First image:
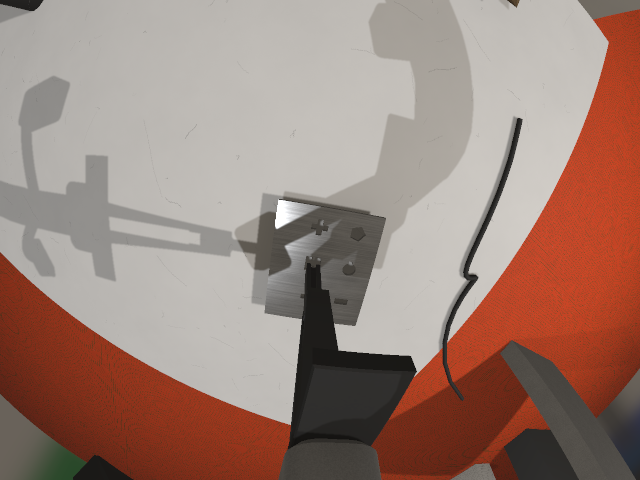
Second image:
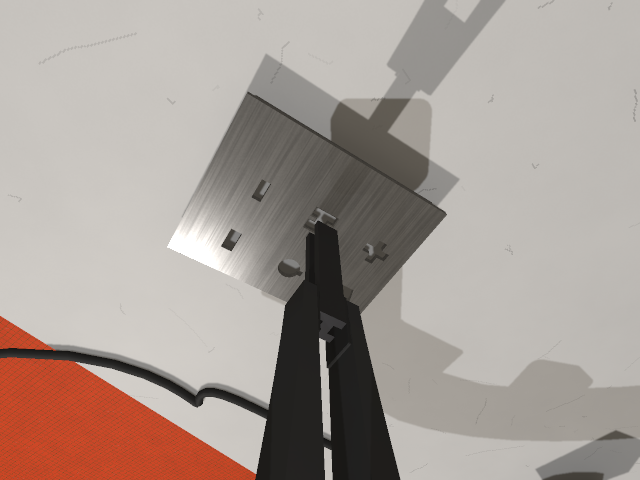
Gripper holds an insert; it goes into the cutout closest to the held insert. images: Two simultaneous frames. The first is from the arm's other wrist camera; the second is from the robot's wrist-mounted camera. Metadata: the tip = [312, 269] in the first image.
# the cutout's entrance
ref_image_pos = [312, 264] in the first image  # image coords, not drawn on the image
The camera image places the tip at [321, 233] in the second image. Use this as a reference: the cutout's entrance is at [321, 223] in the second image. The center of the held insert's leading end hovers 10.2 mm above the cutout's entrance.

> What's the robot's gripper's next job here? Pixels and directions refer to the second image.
It's lined up and straight, so guide it straight in.
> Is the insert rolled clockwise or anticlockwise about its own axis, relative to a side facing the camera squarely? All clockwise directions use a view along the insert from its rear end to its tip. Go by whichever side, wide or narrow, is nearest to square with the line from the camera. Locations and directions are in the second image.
Clockwise
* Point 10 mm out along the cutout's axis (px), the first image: [312, 269]
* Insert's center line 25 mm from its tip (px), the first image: [312, 285]
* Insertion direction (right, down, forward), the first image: [0.00, -0.36, 0.93]
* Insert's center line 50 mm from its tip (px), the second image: [324, 305]
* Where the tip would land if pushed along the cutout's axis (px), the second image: [321, 223]
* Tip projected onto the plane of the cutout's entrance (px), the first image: [312, 264]
